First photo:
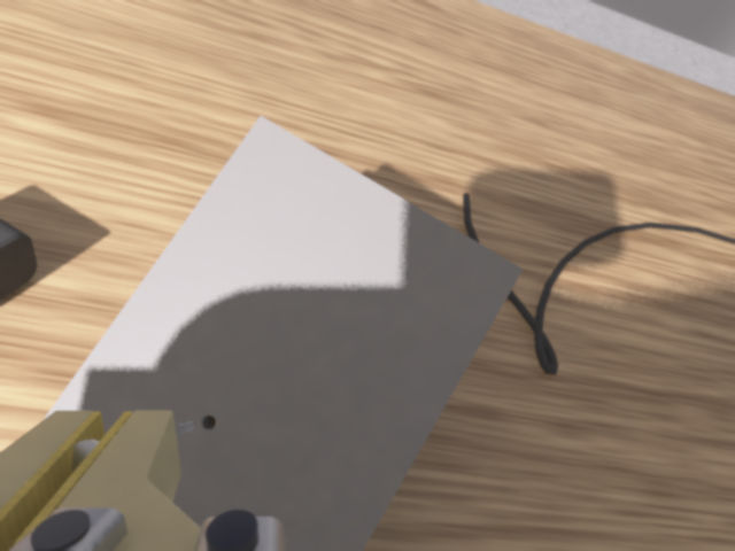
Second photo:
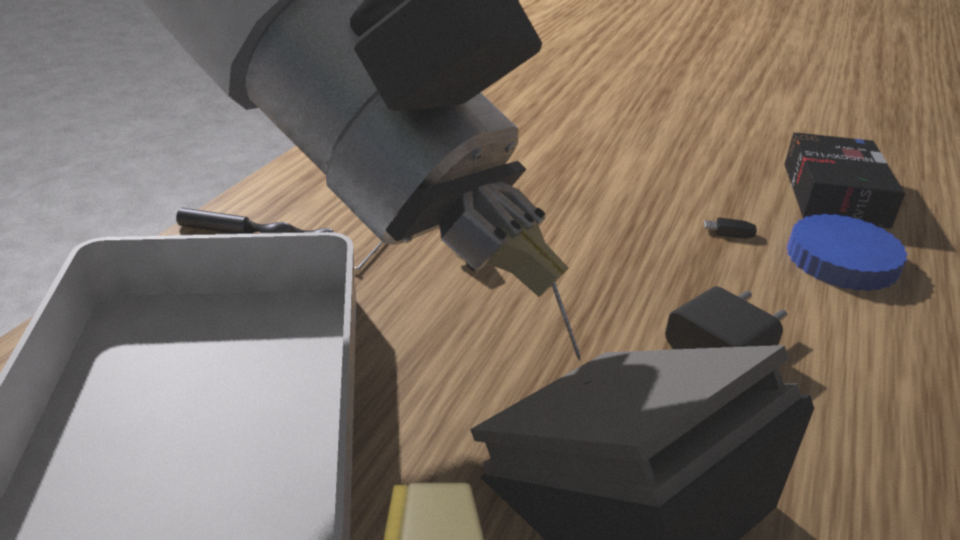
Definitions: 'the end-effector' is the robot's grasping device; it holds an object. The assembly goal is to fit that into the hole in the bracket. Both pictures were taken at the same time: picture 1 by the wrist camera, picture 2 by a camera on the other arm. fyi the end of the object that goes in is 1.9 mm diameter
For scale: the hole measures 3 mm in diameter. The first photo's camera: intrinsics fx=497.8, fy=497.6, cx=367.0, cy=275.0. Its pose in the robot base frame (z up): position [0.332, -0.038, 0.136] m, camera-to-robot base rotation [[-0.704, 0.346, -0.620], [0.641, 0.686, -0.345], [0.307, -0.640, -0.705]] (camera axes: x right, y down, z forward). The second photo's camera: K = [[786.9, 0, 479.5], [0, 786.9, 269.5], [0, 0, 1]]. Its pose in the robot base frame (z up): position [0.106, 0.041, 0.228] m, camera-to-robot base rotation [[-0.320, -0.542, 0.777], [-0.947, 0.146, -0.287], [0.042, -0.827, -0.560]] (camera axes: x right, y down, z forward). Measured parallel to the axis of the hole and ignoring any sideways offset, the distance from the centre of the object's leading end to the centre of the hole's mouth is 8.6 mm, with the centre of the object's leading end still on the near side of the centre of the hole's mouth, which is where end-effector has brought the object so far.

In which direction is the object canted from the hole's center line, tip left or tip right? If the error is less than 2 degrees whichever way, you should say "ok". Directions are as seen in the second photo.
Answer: ok
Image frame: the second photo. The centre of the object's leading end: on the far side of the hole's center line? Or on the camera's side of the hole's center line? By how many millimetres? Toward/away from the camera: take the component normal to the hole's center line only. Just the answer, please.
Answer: 0.2 mm to the camera's side
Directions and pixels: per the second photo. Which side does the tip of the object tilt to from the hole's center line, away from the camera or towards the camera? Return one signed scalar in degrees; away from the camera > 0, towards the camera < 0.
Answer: 0
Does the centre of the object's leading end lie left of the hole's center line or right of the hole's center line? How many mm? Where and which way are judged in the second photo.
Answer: 0.5 mm right
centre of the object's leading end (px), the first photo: (195, 424)
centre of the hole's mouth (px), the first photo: (208, 422)
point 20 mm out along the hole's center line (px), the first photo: (173, 434)
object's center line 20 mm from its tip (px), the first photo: (153, 437)
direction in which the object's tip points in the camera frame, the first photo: [0.00, 0.19, 0.98]
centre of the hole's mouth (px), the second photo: (586, 382)
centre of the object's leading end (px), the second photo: (580, 361)
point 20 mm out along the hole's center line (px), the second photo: (569, 333)
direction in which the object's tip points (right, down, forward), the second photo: [0.33, 0.94, 0.09]
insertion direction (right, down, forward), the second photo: [0.34, 0.94, 0.09]
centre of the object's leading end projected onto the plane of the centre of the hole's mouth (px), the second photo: (587, 382)
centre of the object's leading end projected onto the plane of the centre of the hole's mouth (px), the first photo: (208, 420)
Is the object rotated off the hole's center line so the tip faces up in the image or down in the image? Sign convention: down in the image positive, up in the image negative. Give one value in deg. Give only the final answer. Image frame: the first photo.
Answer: 0
